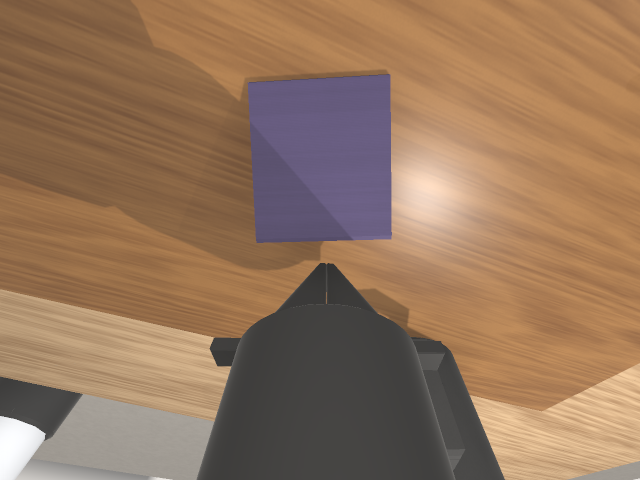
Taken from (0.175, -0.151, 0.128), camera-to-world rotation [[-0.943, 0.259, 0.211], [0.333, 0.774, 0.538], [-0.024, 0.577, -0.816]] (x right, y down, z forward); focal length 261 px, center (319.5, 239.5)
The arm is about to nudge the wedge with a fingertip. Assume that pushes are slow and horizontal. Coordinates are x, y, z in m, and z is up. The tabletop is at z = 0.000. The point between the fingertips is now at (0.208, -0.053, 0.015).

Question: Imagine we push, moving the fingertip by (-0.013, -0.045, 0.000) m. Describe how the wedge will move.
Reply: It slides along with almost no turn.

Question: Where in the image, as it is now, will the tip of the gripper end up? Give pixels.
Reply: (322, 202)

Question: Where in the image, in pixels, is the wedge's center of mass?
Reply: (321, 174)
